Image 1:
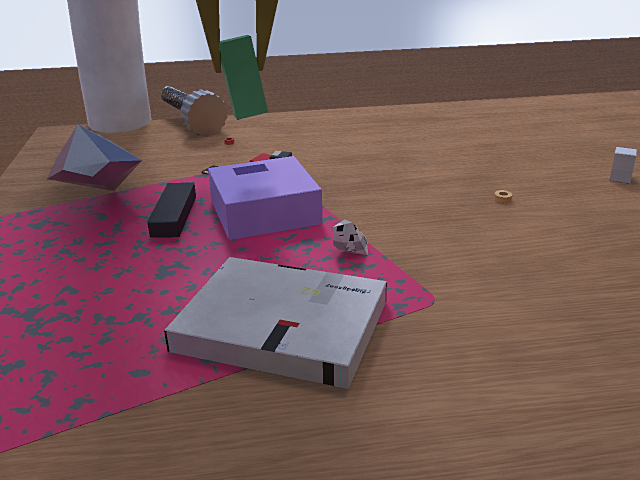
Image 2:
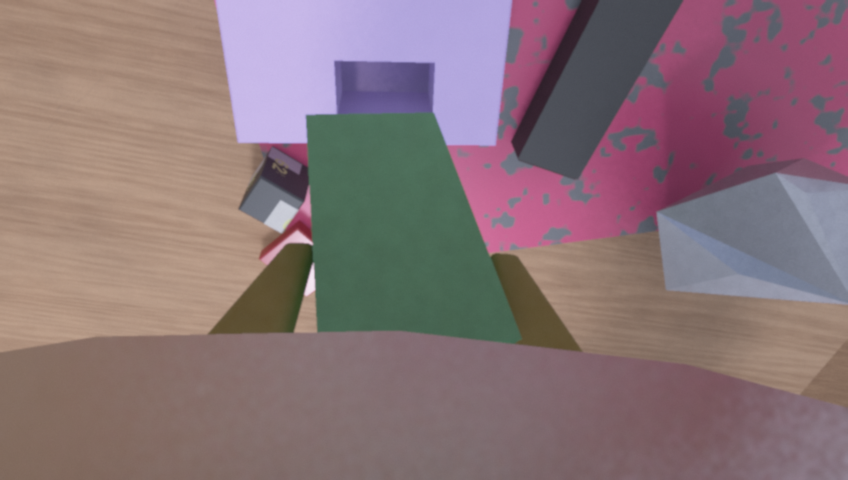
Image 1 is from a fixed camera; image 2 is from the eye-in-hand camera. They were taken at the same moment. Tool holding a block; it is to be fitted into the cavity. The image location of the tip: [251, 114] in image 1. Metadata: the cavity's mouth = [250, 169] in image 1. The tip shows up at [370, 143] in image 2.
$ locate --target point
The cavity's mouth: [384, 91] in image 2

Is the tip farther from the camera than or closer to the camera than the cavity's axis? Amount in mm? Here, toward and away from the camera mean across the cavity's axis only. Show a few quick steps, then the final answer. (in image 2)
Image 2: tip at [370, 143], cavity at [384, 91]
Image 1: tip at [251, 114], cavity at [250, 169]
Let g be the gap along the axis, d the offset away from image 2's camera, and s the offset to the right in image 2
s ≈ -3.0 mm
In image 2 it looks 10.7 mm out along the axis: 0.34 g + 0.94 d + 0.02 s = 10.7
In image 1 it looks 43.7 mm out along the axis: 0.93 g + 0.37 d - 0.06 s = 43.7
Solving: g = 49.3 mm, d = -6.4 mm
Answer: 6.4 mm closer

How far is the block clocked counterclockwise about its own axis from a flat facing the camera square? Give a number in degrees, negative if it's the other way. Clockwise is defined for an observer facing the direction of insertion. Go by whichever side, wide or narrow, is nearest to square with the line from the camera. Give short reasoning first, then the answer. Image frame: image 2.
Across its tip, its midline runs from [307, 145] to [430, 142]
Square to the camera, that would run from [309, 155] to [430, 132]
So it's rolled about 11° clockwise
Answer: -11

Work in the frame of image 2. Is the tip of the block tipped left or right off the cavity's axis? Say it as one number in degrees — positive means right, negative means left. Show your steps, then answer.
Tip at [370, 143]
30 mm back along its center line: [389, 237]
If it were straight, that would be at [365, 220]
The difference has a component of 25.0 px right
At about 6.02 px/mm, that's 25.0 / 6.02 = 4.2 mm
Its back end leans asin(4.2 / 30) = 8° that way, so its tip points left
Answer: -8

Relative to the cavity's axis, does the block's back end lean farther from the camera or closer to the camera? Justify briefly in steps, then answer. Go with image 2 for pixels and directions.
If it were straight, the block would be seen about 25° from end-on
It's seen about 32° from end-on
Its back end leans 32 - 25 = 7° farther from the camera, so its tip points closer to the camera
Answer: Farther

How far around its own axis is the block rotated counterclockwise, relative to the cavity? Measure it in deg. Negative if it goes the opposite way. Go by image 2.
-2

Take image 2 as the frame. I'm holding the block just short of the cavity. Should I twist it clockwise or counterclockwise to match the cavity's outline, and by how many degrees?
Counterclockwise, 2 degrees.

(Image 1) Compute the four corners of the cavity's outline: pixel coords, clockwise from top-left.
[232, 168], [264, 163], [269, 170], [236, 175]

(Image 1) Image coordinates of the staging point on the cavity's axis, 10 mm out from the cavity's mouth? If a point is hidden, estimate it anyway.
[249, 158]

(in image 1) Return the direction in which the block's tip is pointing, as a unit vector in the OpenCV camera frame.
[0.19, 0.89, 0.41]

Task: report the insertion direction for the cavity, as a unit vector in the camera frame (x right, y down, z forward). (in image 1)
[0.02, 0.88, 0.48]

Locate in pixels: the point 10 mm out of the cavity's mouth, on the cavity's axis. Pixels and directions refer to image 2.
[384, 103]

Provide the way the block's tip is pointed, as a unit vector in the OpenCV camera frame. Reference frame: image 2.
[-0.18, -0.65, 0.74]

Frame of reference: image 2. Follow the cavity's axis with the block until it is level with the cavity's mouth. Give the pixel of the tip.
[375, 68]

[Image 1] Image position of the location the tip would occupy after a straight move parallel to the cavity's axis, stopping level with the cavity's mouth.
[255, 171]
